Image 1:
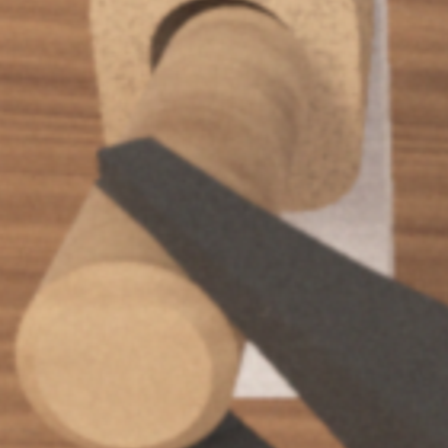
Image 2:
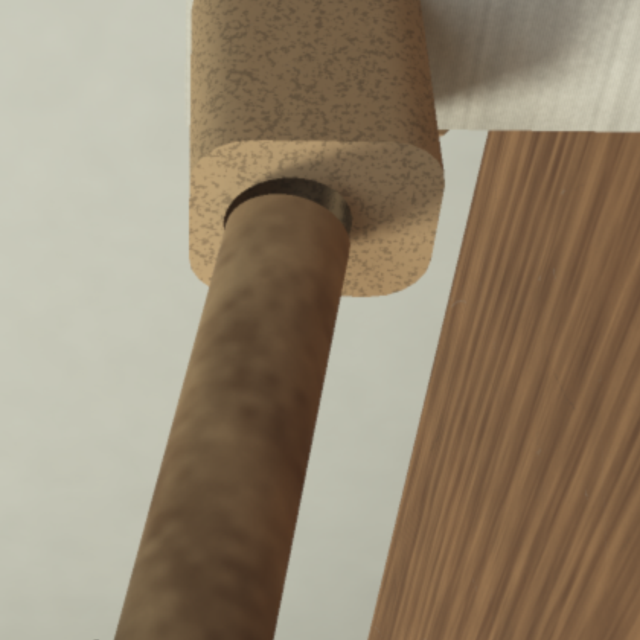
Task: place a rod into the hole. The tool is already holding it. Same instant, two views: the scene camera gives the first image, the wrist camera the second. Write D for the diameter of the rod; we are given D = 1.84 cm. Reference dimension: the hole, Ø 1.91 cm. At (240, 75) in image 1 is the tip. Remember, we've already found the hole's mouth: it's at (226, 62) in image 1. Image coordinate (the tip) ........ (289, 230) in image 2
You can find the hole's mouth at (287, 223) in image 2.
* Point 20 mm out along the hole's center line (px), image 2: (292, 326)
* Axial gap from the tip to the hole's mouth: 3 mm
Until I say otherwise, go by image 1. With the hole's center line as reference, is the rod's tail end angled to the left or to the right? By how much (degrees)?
3 deg left
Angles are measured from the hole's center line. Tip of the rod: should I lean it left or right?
Left.
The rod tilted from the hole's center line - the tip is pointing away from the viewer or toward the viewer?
Away
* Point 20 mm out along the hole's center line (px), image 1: (208, 138)
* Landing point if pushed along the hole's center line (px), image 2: (288, 214)
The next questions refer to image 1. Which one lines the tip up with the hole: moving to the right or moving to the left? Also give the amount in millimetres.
2 mm left
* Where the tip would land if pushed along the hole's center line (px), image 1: (242, 63)
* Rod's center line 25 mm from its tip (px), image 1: (216, 134)
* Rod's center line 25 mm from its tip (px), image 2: (259, 360)
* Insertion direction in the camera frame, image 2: [0.00, -0.77, 0.64]
